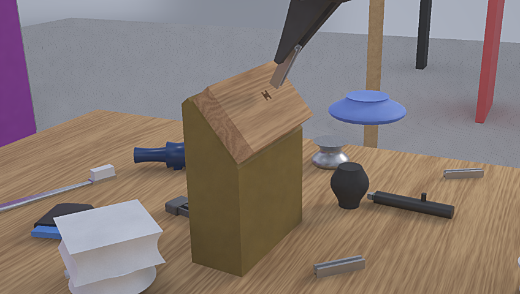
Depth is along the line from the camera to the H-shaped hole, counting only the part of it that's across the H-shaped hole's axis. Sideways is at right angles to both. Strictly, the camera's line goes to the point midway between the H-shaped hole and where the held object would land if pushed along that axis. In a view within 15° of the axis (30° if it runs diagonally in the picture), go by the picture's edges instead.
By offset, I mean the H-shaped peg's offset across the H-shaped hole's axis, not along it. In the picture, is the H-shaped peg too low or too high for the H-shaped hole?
It's too high in the picture.
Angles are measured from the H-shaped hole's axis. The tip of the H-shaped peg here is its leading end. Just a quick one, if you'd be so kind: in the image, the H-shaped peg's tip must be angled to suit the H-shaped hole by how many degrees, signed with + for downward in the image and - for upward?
-18°
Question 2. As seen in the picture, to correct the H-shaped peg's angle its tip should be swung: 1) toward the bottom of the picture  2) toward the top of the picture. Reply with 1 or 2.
2
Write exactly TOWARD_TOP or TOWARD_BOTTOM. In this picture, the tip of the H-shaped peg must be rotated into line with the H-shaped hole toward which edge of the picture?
TOWARD_TOP
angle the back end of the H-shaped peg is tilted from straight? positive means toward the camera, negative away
+12°
